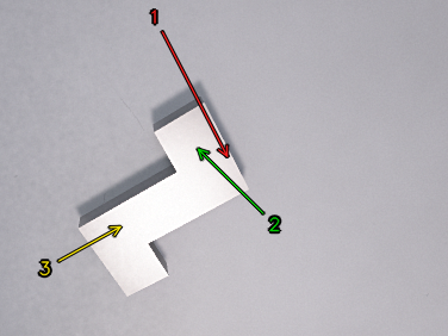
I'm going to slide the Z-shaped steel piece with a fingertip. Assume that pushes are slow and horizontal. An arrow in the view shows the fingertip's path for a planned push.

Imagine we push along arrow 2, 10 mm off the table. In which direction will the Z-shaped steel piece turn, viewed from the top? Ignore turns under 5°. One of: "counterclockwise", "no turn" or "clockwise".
counterclockwise
